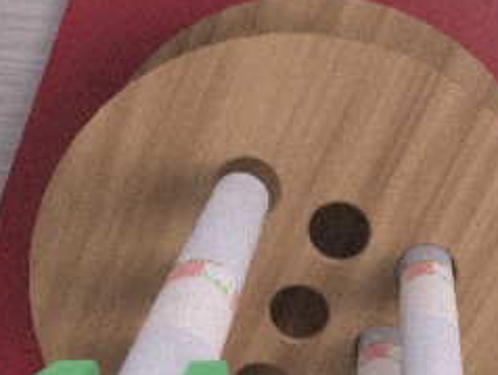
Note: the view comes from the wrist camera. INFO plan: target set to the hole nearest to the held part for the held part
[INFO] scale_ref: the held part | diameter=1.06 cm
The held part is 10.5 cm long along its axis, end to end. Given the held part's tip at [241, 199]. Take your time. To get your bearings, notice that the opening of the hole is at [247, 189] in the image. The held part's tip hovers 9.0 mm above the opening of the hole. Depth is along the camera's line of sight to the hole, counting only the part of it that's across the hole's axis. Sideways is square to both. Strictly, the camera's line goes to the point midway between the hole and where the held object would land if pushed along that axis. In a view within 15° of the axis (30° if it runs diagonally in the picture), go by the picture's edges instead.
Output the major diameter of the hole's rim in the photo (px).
65 px

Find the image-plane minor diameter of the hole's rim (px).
59 px

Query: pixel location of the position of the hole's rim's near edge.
[258, 161]

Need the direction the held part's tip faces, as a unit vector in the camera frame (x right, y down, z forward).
[-0.04, -0.44, 0.90]

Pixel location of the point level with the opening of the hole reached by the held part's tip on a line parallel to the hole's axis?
[247, 184]

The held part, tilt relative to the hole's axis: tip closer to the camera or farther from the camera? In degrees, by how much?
farther, 3 deg

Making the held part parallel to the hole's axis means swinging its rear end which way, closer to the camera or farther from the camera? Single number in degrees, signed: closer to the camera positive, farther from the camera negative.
-3

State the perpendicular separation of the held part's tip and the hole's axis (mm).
1.0 mm
